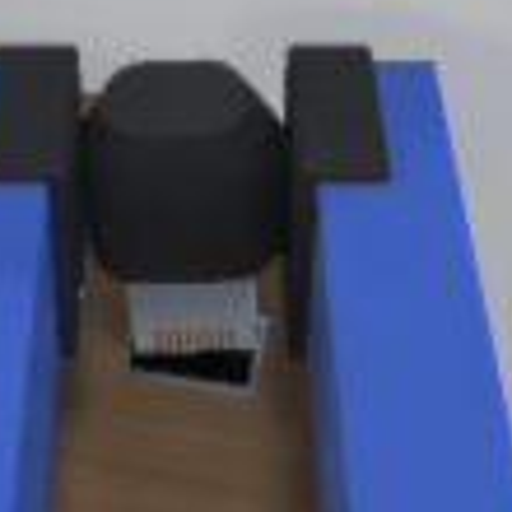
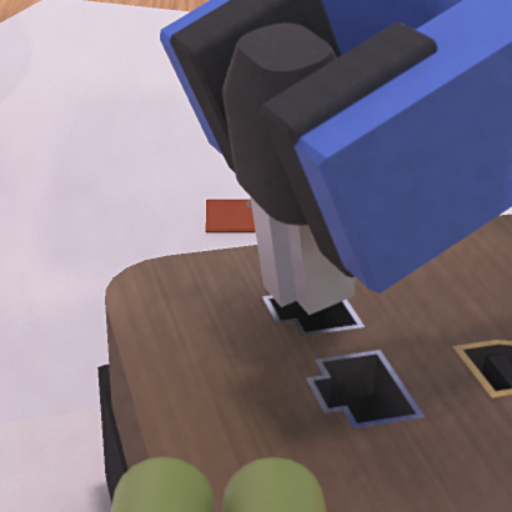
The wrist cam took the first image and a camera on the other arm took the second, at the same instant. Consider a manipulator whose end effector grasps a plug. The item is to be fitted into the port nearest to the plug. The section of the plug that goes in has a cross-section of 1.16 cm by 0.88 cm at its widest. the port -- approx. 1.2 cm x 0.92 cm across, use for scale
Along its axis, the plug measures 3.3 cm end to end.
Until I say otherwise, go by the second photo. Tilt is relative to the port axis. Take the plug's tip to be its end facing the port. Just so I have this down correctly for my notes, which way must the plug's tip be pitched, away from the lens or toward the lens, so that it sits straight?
Toward
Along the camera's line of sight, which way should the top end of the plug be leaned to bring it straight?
Away from the camera
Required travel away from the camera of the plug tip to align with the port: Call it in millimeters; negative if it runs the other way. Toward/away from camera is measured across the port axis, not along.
+0.3
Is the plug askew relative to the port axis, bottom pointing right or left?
right
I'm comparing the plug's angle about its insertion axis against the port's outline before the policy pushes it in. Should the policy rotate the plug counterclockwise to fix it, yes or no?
No.
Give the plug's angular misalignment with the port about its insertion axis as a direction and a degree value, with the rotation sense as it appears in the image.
anticlockwise 10.1 deg
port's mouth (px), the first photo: (194, 345)
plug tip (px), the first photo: (196, 322)
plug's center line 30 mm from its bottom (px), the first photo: (176, 124)
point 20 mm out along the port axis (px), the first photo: (195, 259)
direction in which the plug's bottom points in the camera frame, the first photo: [0.06, 0.64, 0.77]
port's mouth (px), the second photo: (316, 304)
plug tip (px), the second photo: (310, 282)
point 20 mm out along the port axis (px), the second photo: (324, 164)
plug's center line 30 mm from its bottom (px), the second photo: (286, 74)
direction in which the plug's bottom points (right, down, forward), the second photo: [0.14, 0.79, 0.60]
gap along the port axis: 3.4 mm
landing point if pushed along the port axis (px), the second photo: (309, 305)
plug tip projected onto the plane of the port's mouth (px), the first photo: (196, 336)
